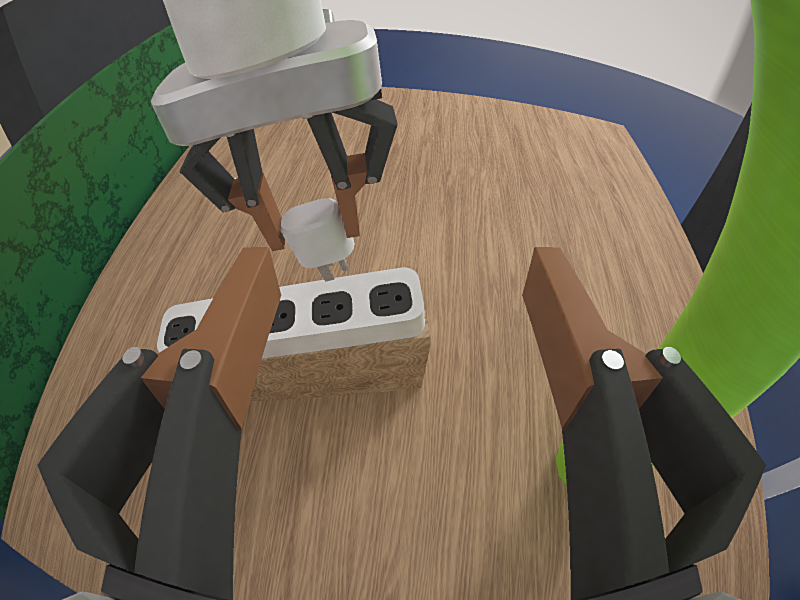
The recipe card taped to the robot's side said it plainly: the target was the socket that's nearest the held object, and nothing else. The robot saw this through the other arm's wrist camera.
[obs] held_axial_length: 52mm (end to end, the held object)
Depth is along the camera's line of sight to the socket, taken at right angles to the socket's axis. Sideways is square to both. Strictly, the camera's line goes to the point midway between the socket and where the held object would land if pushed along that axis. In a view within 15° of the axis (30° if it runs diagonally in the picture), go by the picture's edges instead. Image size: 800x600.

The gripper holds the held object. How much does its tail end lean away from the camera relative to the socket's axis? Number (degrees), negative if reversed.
4

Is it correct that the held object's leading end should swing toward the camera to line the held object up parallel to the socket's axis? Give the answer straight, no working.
No

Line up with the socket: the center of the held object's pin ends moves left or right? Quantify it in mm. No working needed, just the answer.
Left, 12.5 mm

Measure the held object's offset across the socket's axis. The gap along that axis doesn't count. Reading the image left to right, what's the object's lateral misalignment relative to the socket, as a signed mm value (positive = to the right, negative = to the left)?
+12.5 mm

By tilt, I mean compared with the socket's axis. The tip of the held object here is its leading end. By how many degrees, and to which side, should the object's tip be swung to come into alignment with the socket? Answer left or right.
7 degrees, left

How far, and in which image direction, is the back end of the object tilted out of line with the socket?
7° to the left

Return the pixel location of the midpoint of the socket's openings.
(331,307)

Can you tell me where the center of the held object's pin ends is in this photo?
(337,271)

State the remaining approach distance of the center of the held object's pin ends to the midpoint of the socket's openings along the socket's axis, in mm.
37.8 mm

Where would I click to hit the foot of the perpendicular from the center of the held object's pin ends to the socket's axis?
(319,276)

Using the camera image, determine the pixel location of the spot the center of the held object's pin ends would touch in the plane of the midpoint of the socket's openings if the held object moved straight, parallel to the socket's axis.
(348,302)
